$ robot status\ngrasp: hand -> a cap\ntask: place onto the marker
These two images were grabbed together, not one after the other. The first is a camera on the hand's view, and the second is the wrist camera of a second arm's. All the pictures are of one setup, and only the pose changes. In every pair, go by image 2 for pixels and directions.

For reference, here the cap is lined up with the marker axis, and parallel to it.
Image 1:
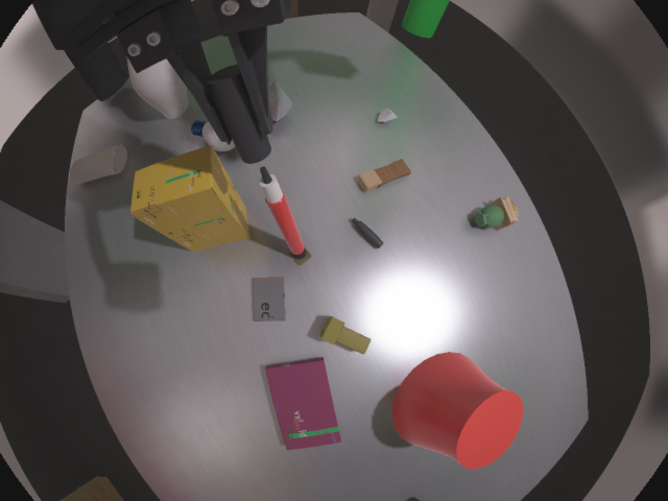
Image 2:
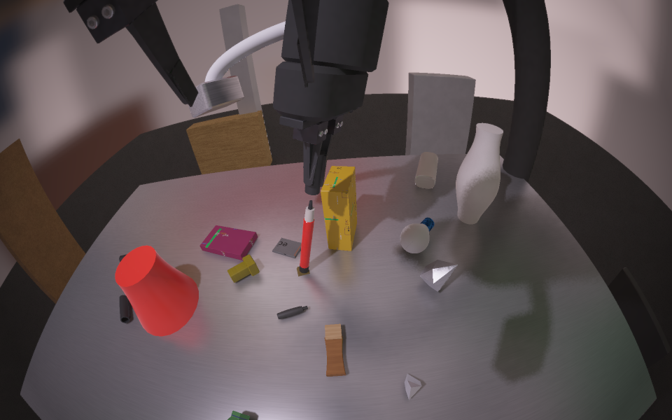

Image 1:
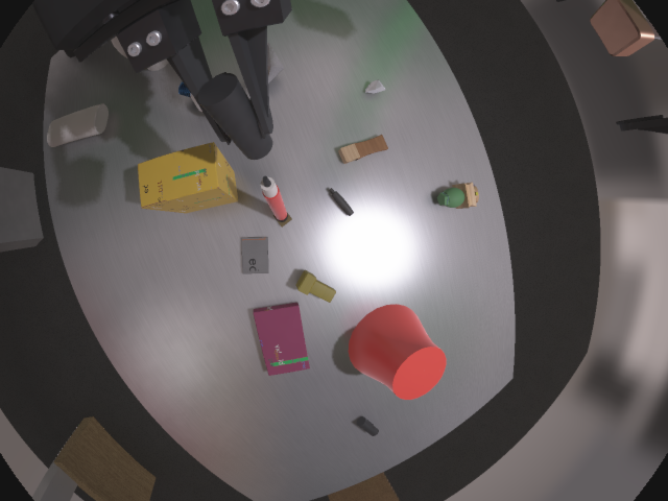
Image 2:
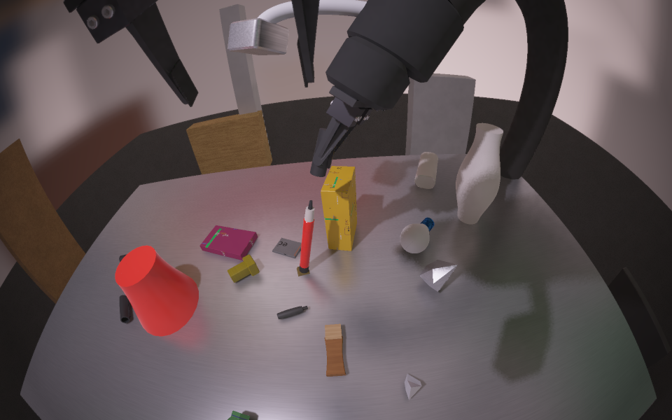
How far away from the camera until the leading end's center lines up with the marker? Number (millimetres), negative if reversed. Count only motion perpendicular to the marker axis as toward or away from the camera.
3

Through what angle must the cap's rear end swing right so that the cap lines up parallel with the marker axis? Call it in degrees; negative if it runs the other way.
-5

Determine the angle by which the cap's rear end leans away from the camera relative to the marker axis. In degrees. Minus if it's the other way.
9

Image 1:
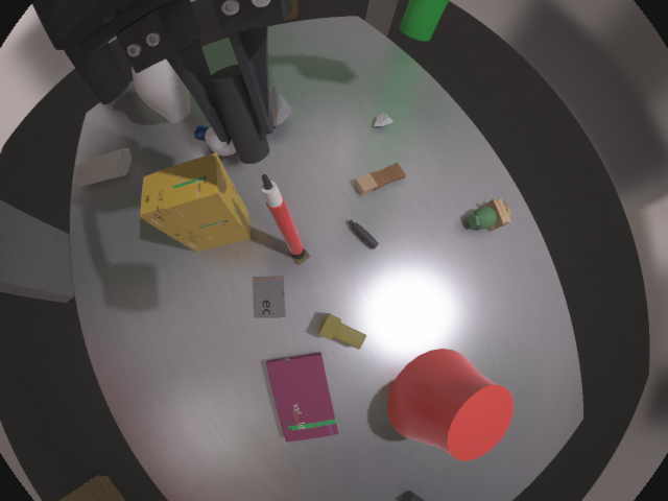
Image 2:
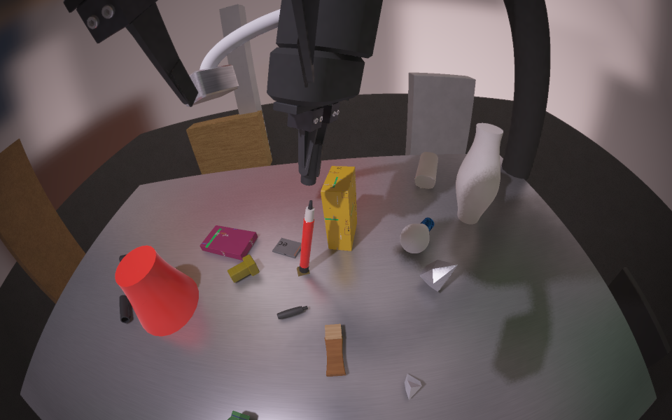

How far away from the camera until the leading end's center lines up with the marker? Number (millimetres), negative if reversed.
0

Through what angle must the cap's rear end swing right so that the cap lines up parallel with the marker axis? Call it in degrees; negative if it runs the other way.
0

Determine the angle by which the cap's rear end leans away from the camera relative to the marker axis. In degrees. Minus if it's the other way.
-3

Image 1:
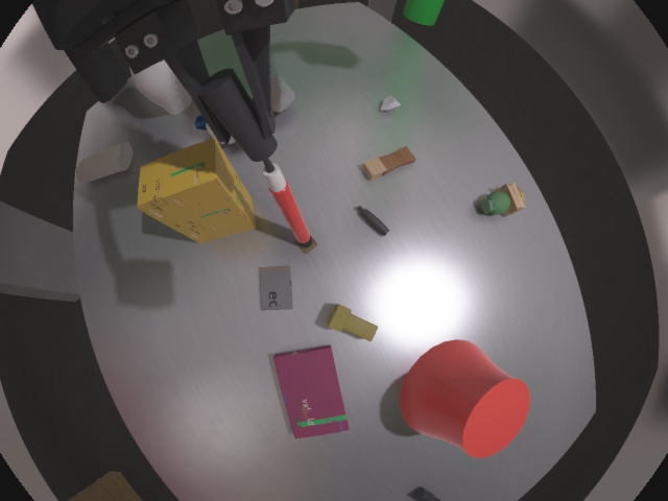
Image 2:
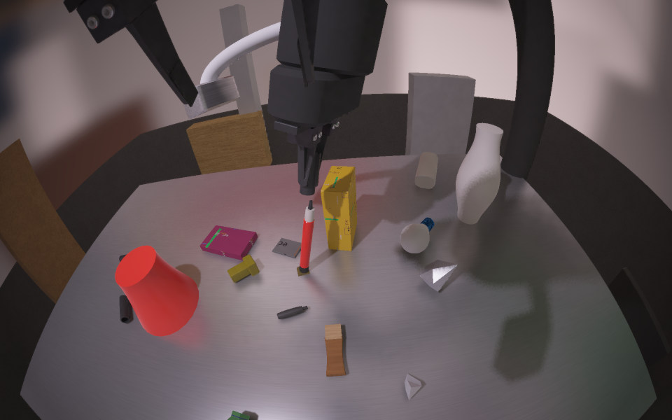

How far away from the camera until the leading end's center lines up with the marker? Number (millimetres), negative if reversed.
1

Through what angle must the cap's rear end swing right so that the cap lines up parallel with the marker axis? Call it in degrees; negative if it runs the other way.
2

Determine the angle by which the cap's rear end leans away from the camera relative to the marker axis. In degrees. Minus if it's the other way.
7
